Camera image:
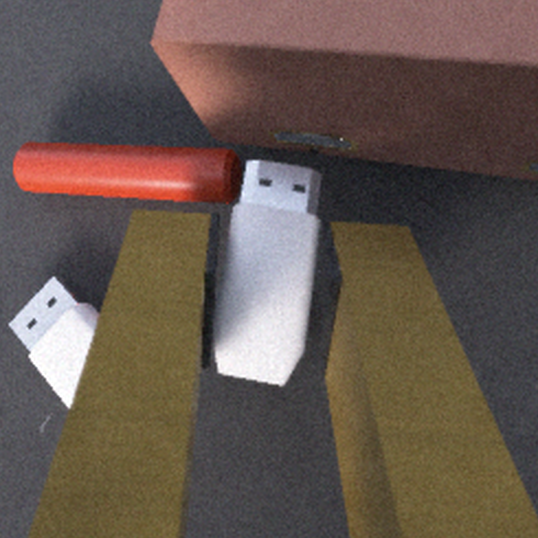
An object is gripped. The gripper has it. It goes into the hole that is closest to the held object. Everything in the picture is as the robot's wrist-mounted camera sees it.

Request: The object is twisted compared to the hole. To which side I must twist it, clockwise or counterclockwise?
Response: Counterclockwise
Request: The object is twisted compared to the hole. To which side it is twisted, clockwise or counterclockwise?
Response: Clockwise
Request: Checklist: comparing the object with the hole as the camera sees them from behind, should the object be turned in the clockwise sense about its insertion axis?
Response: No
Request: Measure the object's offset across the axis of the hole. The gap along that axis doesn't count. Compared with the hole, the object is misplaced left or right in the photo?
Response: Left
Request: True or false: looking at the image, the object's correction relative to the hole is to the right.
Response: True
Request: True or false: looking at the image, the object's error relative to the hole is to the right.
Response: False
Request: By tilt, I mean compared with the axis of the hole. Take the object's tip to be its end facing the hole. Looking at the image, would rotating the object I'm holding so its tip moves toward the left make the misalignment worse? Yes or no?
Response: Yes
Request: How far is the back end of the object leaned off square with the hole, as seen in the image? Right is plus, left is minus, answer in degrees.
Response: 2.5°
